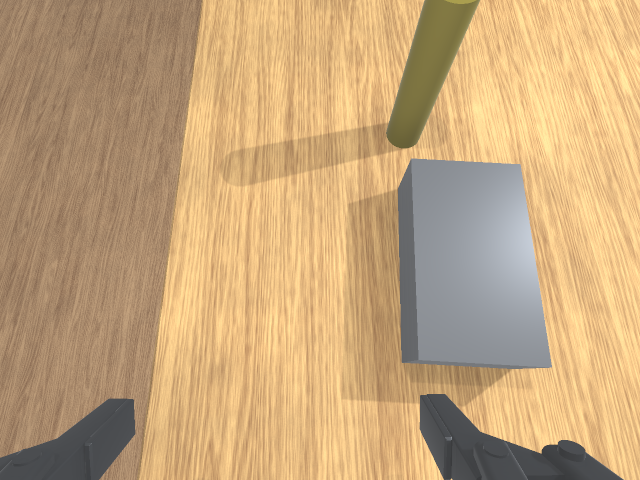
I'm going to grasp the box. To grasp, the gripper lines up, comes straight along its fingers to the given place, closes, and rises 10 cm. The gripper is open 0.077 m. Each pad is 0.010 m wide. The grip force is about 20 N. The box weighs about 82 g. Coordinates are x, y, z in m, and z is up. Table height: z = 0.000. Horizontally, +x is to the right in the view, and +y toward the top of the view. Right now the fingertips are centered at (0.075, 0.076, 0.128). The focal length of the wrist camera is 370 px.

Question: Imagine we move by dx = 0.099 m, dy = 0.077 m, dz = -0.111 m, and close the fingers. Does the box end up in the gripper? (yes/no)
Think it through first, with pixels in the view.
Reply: Open fingertips: (396, 262) and (518, 261)
Their height above the table: 0.017 m
Way in: clear.
The fingers overlap it by 0.027 m from their tips.
Width at the pads: 0.069 m
Once gripped, the pads press on it head-on.
Weight: about 82 g
Center of mass: (461, 262)
The pads can hold that.
Answer: yes
